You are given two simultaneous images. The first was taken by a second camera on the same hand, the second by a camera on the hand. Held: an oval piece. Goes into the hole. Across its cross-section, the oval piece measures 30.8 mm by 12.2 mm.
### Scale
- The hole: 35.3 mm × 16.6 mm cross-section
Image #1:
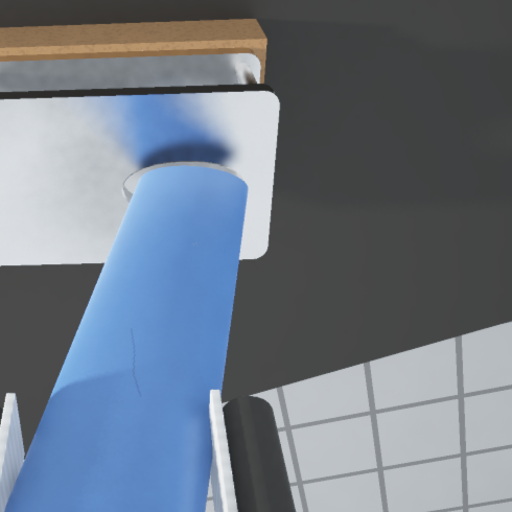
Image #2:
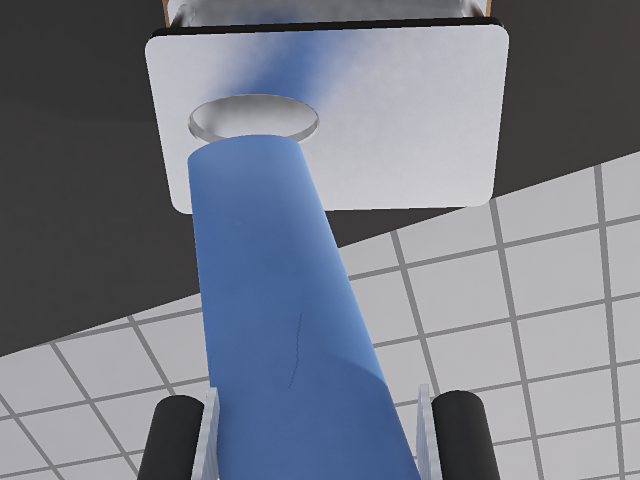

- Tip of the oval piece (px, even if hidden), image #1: (193, 184)
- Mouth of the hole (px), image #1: (183, 188)
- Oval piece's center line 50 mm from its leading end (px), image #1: (165, 285)
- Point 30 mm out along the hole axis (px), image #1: (190, 241)
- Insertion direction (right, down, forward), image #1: [0.01, -0.53, 0.85]
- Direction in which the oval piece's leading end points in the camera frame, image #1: [0.21, -0.53, 0.82]
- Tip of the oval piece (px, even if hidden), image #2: (244, 154)
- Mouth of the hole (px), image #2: (253, 123)
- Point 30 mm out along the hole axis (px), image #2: (243, 180)
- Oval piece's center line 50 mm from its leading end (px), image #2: (270, 264)
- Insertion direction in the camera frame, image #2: [0.01, -0.58, 0.81]
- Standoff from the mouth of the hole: 8 mm
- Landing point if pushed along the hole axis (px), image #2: (247, 140)
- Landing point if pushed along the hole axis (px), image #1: (190, 172)
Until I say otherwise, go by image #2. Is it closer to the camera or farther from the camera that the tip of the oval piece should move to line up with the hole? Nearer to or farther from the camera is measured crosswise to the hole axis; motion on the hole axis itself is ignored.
Closer
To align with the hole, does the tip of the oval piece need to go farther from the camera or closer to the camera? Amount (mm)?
Closer, 5 mm
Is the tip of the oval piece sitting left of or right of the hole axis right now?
Left
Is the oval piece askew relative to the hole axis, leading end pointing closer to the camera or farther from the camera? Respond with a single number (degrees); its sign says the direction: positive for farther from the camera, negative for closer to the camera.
2.9
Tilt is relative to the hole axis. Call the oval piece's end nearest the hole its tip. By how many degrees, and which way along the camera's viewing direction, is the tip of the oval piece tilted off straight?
2.9° away from the camera
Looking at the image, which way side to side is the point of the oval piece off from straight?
Left
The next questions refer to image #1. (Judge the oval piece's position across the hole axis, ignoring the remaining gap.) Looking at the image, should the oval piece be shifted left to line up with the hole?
Yes
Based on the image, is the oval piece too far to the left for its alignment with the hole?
No
